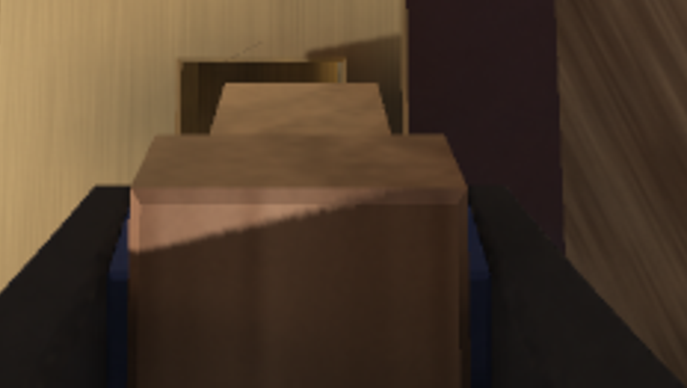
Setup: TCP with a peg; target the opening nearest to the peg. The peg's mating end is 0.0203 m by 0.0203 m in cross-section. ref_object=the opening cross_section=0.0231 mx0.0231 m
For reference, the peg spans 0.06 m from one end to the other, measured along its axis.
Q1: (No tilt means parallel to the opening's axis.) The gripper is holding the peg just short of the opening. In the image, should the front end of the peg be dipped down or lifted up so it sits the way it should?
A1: down
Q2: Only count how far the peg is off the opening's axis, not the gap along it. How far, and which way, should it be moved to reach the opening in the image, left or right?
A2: 6 mm left
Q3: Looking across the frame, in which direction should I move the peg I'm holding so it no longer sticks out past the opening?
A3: To the left.
